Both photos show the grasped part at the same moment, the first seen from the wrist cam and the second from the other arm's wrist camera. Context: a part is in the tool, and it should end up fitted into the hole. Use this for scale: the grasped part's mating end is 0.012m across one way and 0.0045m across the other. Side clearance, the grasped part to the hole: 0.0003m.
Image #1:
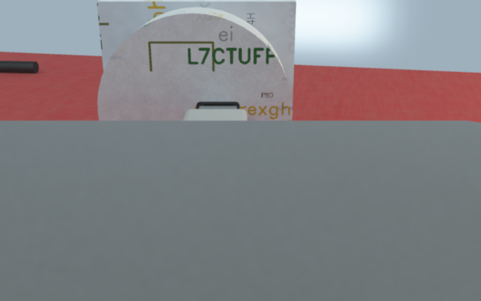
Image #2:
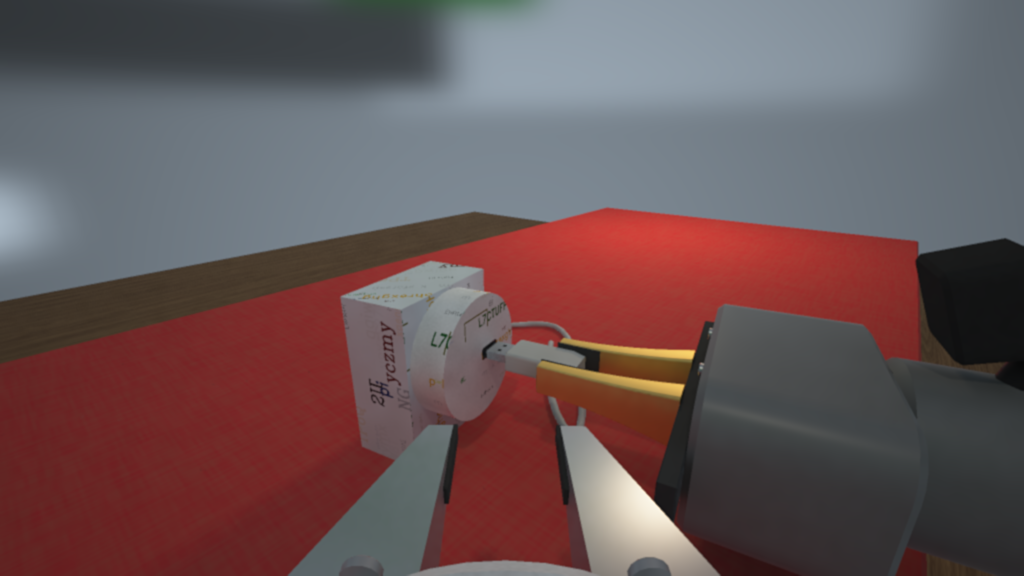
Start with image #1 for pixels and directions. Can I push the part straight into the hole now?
Yes. It's lined up and straight, so slide it straight in.
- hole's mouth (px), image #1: [218, 111]
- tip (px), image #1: [218, 112]
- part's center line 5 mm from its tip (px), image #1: [217, 117]
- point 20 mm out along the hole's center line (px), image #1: [215, 131]
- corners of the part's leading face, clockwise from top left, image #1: [199, 105], [236, 105], [236, 119], [199, 119]
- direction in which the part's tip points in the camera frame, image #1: [0.00, -0.36, 0.93]
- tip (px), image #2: [492, 349]
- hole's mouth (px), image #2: [489, 349]
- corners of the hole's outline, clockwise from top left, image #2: [482, 349], [495, 339], [495, 348], [483, 358]
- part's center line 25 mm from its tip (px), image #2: [537, 360]
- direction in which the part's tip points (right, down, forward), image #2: [-0.88, -0.15, 0.45]
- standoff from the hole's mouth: 1.7 mm
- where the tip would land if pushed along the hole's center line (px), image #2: [489, 348]
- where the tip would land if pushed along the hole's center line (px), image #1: [218, 111]
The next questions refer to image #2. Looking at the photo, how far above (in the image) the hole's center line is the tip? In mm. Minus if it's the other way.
0.1
